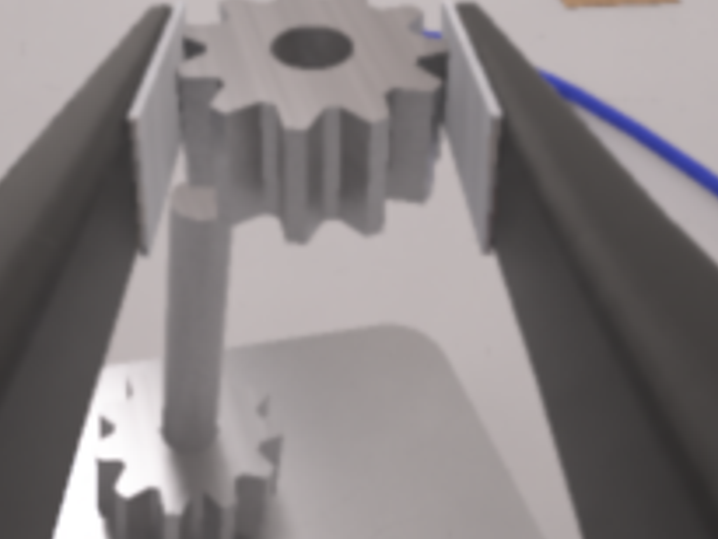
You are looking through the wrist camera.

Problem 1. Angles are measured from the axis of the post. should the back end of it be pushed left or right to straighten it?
right
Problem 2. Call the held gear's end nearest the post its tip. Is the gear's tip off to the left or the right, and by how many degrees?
The right, 6°
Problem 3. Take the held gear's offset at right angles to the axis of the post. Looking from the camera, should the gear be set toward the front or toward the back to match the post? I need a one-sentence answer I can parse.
It should be set toward the back.
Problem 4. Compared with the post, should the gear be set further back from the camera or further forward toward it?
Further back
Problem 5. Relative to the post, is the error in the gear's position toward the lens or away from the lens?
Toward the lens
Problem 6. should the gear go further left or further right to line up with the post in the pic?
further left
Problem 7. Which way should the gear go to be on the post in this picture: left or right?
left
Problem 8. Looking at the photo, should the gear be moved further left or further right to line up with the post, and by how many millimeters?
Further left, 14.4 mm
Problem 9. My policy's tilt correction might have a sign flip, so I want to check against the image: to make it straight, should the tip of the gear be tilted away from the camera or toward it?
The tip should be tilted toward the camera.
